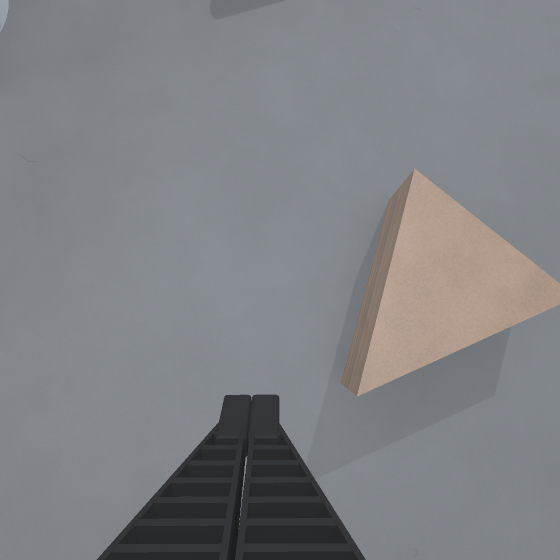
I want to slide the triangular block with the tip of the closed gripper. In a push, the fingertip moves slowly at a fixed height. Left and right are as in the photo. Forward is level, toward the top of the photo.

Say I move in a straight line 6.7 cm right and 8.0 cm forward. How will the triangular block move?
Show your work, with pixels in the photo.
The push goes from (252, 403) to (426, 188).
In the photo, it goes mostly up.
The center of mass is at (430, 288). Projected to the push's height, it's at (441, 285).
The push's line passes left of the center of mass.
Pushing up, left of the center of mass, turns it clockwise.
Answer: It slides, and turns clockwise by about 15° (seen from above).

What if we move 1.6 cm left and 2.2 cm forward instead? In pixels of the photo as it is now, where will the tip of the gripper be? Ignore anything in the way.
(210, 339)
